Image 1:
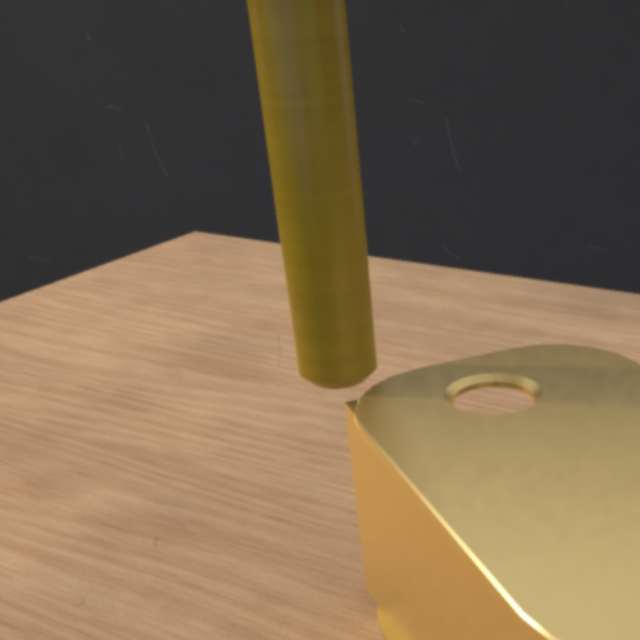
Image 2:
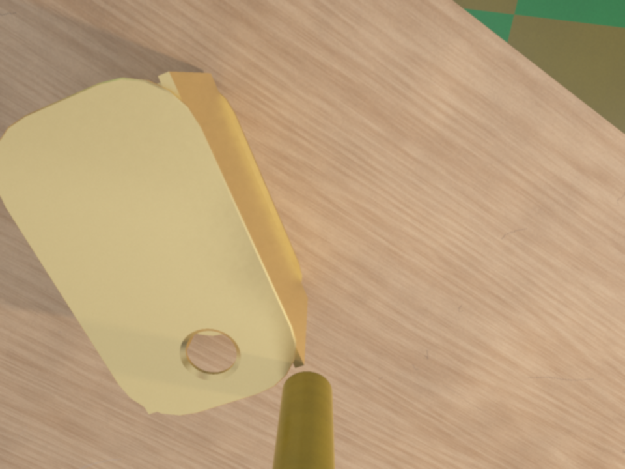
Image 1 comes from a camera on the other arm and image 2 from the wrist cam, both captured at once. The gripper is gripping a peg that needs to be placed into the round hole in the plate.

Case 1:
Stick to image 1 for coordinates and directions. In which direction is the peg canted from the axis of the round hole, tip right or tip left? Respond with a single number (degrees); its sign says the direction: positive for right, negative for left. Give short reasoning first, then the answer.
Tip at [339, 377]
50 mm back along its center line: [307, 96]
If it were straight, that would be at [305, 97]
The difference has a component of 1.6 px right
At about 6.12 px/mm, that's 1.6 / 6.12 = 0.3 mm
Its tail end leans asin(0.3 / 50) = 0° that way
So: 0

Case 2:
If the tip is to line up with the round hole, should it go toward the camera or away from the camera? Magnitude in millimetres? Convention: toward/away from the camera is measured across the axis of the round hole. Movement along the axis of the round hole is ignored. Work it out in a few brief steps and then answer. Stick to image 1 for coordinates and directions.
Image 1: tip at [339, 377], round hole at [493, 393]
Image 2: tip at [307, 387], round hole at [210, 355]
Let g be the gap along the axis, d the offset away from image 1's camera, and s the offset to the right in image 1
s ≈ -28.8 mm
In image 1 it looks 3.8 mm out along the axis: 0.91 g + 0.42 d + 0.04 s = 3.8
In image 2 it looks -0.4 mm out along the axis: 0.61 g + 0.73 d + 0.31 s = -0.4
Solving: g = 0.1 mm, d = 11.6 mm
So: 11.6 mm toward

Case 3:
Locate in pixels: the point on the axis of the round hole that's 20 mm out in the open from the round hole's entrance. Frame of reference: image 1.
[490, 287]

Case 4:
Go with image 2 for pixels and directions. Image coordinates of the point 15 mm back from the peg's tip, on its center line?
[305, 424]

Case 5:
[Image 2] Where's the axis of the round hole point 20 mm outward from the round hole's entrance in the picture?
[191, 402]

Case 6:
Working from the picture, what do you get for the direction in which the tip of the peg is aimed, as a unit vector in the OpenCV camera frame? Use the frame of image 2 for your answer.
[0.02, -0.34, 0.94]

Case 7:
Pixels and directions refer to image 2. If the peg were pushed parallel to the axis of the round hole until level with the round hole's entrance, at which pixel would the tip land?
[307, 387]

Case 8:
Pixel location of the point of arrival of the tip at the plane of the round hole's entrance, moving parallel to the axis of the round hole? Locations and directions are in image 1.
[339, 377]

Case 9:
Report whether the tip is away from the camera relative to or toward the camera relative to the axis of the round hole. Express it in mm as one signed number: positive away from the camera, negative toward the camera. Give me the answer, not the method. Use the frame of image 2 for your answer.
5.0

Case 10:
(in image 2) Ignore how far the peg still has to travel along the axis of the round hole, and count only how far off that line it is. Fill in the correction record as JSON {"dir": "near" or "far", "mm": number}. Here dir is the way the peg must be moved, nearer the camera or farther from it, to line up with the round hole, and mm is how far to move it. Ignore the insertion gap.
{"dir": "near", "mm": 5.0}
